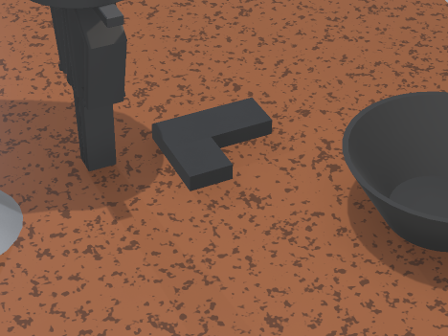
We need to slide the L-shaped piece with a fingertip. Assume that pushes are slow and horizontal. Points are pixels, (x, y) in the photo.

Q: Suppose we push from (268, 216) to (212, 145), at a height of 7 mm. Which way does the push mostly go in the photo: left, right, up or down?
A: up

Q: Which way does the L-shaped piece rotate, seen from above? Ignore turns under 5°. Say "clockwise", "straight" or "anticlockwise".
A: straight
